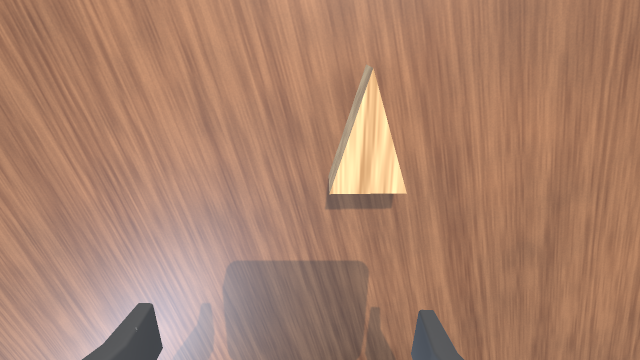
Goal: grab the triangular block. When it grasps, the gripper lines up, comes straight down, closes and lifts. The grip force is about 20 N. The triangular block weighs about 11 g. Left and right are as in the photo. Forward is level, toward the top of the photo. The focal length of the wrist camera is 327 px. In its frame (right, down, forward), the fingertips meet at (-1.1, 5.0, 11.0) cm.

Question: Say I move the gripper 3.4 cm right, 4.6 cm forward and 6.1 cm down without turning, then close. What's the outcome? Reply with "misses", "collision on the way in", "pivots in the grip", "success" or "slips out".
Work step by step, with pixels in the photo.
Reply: Open fingertips: (275, 142) and (466, 147)
Their height above the table: 0.6 cm
Way in: clear.
The fingers overlap it by 1.6 cm from their tips.
Width at the pads: 2.7 cm
Once gripped, the pads press on it about 20° from head-on.
Weight: about 11 g
Center of mass: (366, 148), 0.0 cm horizontally from the middle of where it's gripped
The pads can hold that.
Answer: success
